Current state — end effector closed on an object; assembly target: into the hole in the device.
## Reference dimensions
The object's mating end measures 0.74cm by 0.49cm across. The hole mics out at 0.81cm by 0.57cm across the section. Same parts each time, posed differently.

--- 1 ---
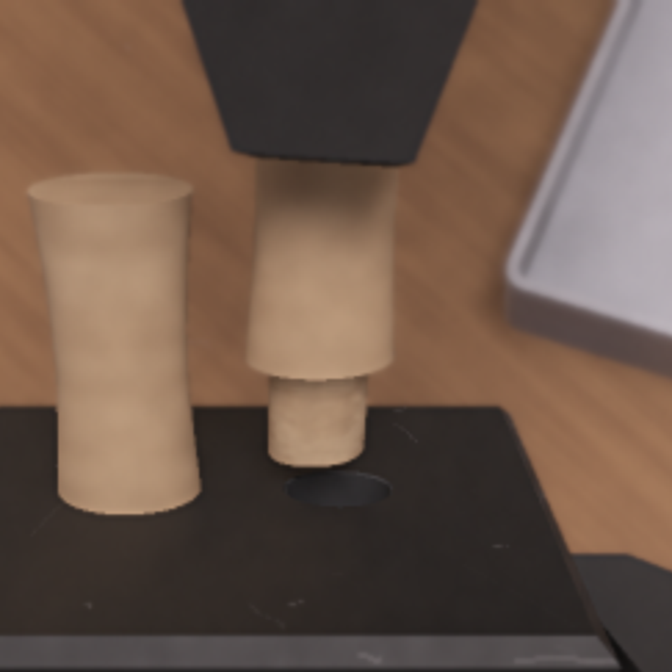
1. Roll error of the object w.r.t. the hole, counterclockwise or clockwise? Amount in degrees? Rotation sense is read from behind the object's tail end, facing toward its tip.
Counterclockwise, 12°
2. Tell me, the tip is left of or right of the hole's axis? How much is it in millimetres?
Left, 1.8 mm
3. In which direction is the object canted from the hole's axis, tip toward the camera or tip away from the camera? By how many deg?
0°
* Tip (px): [315, 452]
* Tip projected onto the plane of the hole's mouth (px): [314, 487]

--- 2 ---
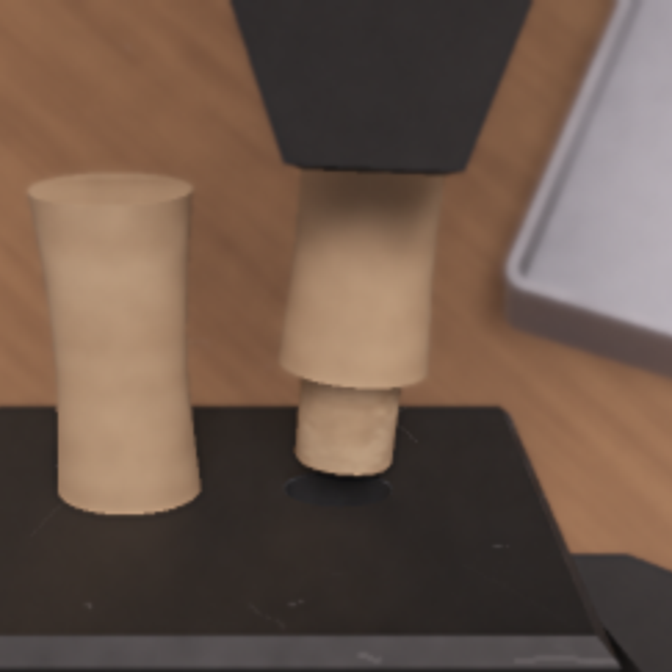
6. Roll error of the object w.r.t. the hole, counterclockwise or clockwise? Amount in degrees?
Clockwise, 10°
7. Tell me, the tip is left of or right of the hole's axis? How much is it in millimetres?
Right, 0.2 mm
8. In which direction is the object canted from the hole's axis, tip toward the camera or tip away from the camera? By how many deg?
Toward, 1°
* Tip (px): [342, 460]
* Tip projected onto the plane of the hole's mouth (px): [341, 487]

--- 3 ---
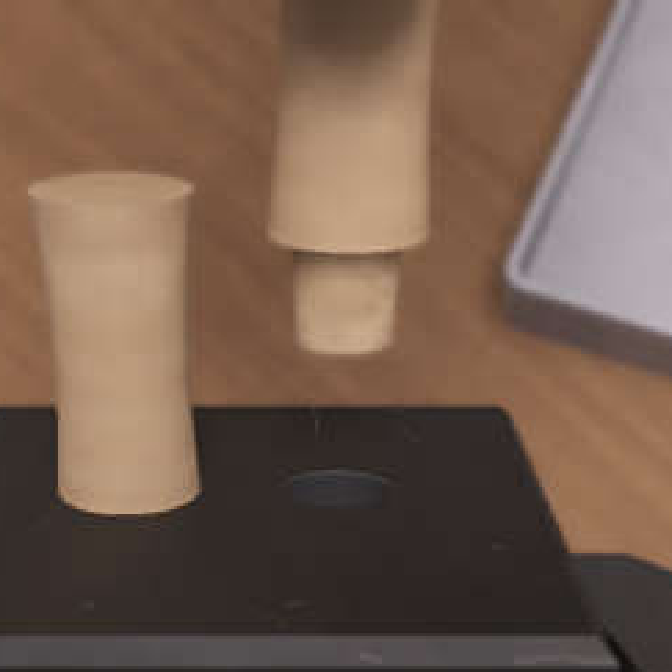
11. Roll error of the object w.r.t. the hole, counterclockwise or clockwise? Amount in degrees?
0°
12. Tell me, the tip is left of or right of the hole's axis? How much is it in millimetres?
Left, 0.2 mm
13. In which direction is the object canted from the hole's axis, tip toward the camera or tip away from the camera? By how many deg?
0°
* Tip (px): [342, 342]
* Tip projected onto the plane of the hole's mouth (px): [335, 488]

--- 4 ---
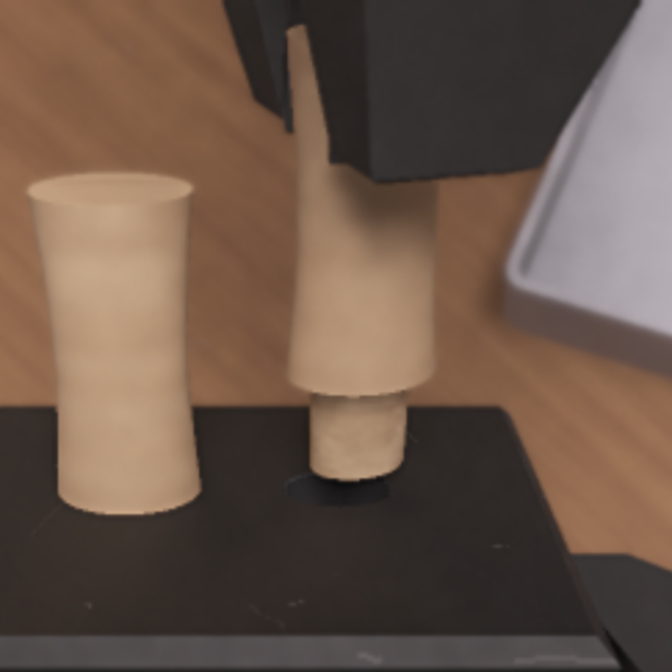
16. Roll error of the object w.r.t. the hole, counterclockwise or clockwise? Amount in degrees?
Counterclockwise, 14°
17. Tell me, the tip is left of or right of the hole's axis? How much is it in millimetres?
Right, 1.3 mm
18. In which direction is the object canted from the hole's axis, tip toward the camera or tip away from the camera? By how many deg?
Away, 2°
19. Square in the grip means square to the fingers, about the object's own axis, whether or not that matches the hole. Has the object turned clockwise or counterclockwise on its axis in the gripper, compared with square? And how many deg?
Clockwise, 2°
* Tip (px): [356, 463]
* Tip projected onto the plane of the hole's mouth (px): [355, 486]

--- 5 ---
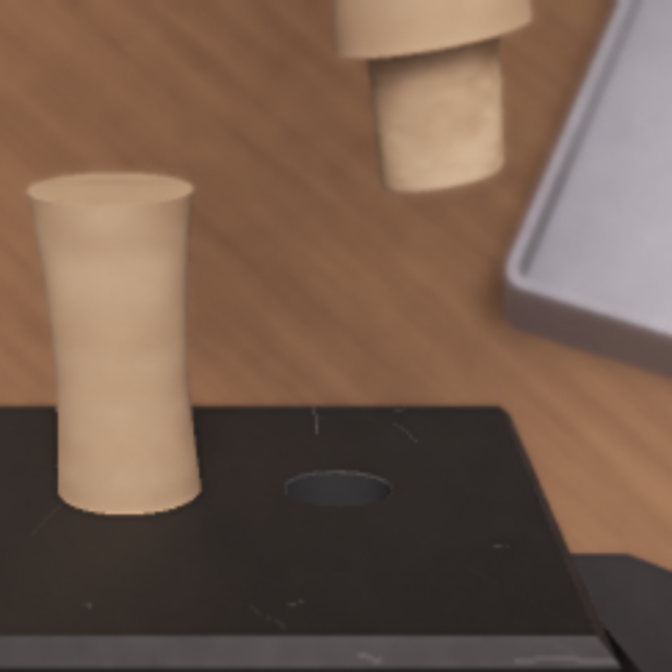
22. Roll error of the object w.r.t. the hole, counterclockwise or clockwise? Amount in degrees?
Counterclockwise, 2°
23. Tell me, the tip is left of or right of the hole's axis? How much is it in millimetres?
Right, 5.5 mm
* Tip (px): [442, 177]
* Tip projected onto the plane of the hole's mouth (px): [409, 543]

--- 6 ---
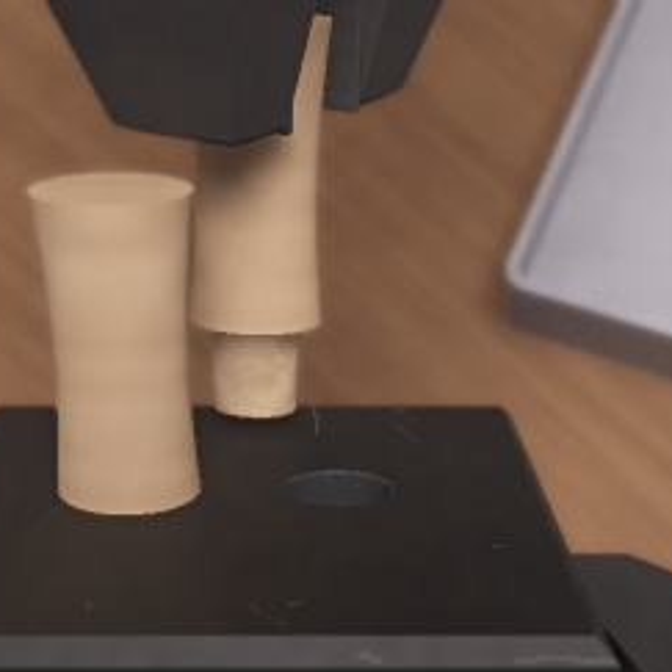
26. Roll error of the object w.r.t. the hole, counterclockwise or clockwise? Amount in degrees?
Clockwise, 10°
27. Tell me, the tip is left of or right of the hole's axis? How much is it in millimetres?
Left, 6.9 mm
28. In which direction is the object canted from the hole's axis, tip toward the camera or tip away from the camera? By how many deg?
Toward, 4°
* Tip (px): [254, 407]
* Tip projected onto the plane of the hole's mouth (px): [254, 414]

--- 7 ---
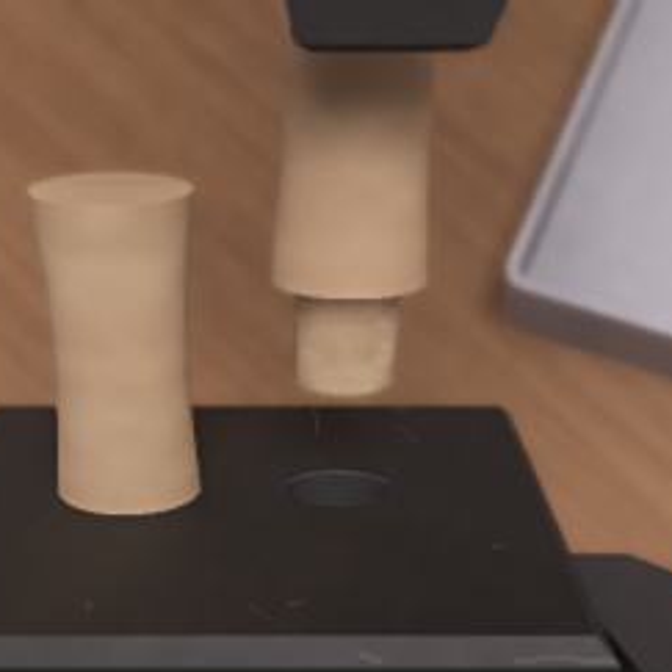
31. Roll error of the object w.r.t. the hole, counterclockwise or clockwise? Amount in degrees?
0°
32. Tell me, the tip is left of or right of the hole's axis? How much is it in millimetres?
0.0 mm
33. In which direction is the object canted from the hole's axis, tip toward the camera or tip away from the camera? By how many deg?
0°
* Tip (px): [343, 382]
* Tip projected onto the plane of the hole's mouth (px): [338, 488]

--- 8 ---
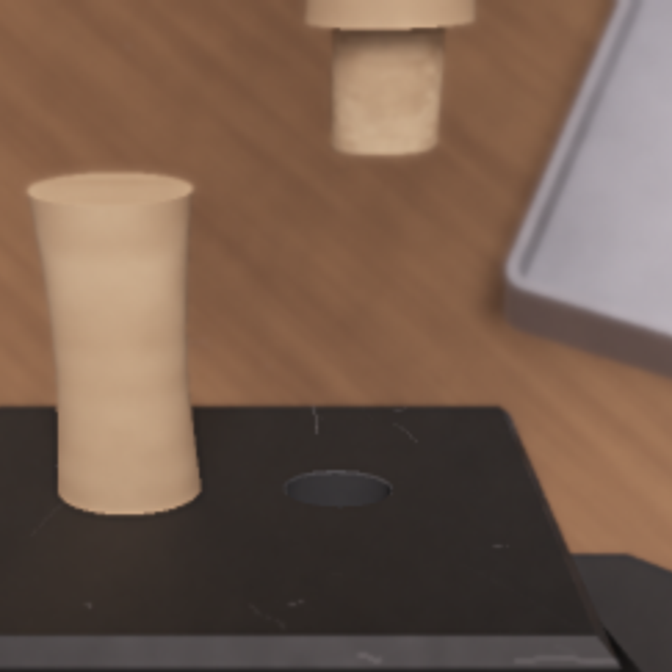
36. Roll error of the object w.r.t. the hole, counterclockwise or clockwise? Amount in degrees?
Counterclockwise, 6°
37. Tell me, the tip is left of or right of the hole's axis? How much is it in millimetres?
Right, 1.9 mm
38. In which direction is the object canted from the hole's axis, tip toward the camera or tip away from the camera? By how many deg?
Toward, 2°
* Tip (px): [383, 148]
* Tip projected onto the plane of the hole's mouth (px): [363, 469]
